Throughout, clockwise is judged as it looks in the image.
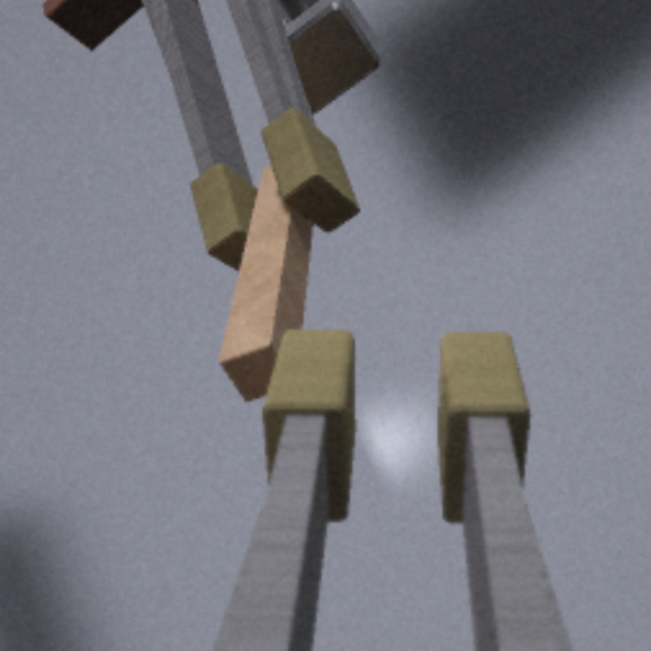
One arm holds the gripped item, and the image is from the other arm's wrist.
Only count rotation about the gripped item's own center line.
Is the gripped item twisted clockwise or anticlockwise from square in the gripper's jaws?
Clockwise
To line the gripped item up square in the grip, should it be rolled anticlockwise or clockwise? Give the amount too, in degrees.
14° anticlockwise
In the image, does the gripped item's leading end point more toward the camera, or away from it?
Toward
